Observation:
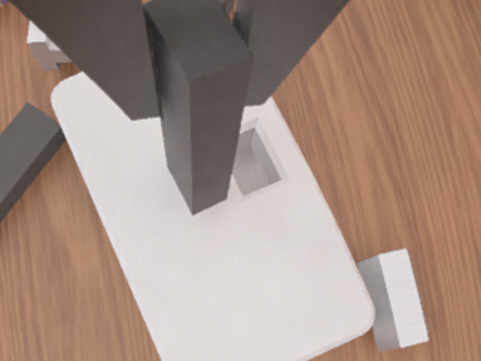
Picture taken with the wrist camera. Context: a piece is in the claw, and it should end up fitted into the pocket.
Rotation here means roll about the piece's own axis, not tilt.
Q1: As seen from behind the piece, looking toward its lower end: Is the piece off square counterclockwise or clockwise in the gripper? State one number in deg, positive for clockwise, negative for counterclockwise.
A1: -19
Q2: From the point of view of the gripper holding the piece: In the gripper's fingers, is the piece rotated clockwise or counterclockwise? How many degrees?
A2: 19 degrees counterclockwise
